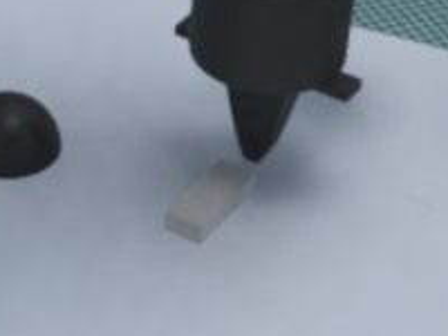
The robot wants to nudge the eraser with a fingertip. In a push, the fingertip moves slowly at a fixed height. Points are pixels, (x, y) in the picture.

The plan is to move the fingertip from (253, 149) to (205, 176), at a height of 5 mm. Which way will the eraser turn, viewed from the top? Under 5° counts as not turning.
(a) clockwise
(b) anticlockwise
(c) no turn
b
